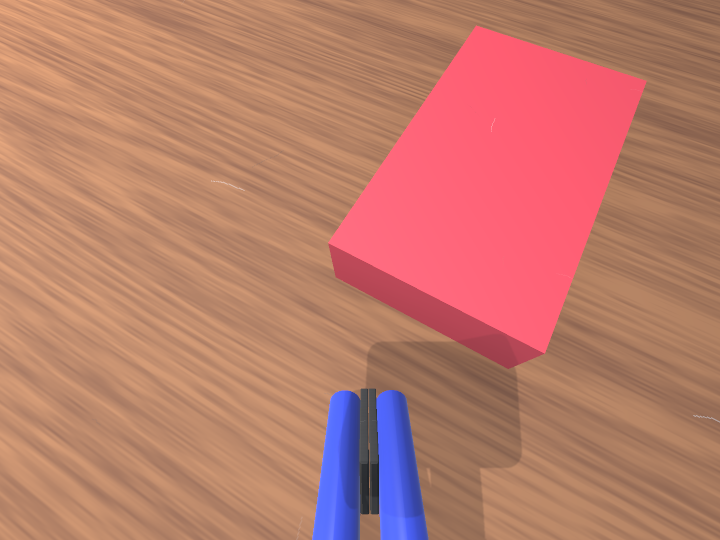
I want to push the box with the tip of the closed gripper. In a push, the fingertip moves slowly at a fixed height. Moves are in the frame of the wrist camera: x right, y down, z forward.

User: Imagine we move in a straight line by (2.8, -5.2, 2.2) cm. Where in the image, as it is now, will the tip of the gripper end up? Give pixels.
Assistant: (435, 261)

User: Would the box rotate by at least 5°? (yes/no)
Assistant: no

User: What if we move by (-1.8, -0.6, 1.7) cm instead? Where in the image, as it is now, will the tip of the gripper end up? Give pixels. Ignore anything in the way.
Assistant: (322, 379)

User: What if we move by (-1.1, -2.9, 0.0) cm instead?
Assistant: (335, 326)
